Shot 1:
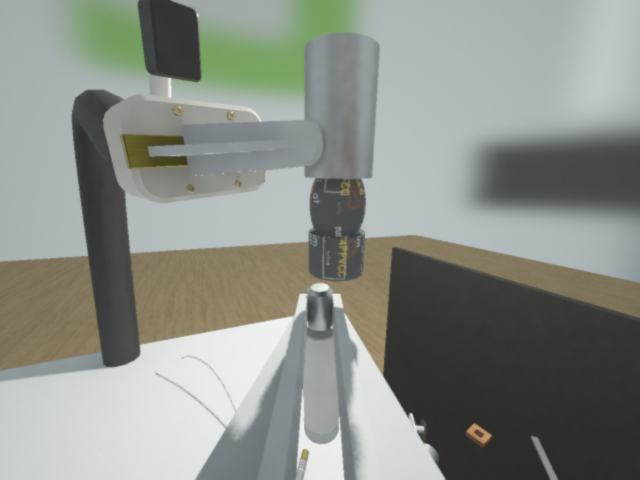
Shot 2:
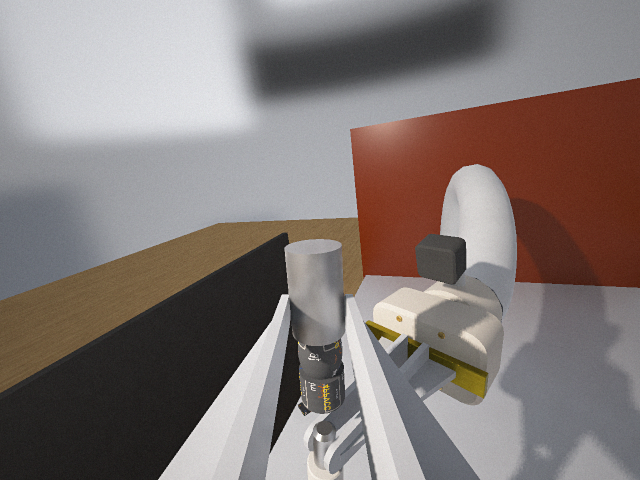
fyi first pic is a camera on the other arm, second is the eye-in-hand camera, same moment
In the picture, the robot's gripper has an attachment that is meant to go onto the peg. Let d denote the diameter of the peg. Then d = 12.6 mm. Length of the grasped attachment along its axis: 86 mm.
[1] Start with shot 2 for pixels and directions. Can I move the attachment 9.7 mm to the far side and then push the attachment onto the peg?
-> No. That move goes the wrong way. Move the attachment 9.7 mm to the near side. Then guide it straight on.
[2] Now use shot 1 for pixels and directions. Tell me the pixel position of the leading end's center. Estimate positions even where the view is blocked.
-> [335, 270]
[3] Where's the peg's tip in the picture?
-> [319, 287]
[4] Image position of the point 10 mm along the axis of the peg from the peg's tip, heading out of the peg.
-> [319, 268]
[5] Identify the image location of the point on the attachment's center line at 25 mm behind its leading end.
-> [337, 215]
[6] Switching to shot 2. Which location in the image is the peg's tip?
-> [324, 427]
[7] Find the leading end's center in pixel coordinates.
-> [323, 395]
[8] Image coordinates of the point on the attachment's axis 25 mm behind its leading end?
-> [320, 356]
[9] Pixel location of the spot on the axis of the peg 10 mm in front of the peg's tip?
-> [323, 412]
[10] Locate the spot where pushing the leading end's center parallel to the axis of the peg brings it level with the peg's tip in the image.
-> [323, 412]
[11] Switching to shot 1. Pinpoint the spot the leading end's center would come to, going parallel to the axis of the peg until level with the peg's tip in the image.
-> [335, 293]
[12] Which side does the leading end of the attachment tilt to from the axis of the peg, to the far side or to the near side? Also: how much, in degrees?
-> 1.5° to the near side
